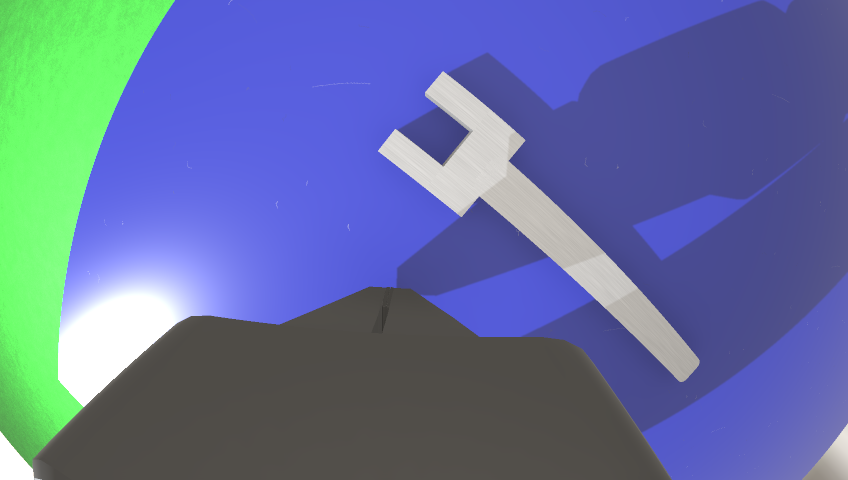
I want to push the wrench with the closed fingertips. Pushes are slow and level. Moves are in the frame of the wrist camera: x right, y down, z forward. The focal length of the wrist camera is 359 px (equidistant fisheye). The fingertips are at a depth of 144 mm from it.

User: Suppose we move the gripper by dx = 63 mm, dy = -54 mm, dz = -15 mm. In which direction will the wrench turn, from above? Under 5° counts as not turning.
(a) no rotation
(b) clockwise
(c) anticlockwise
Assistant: b
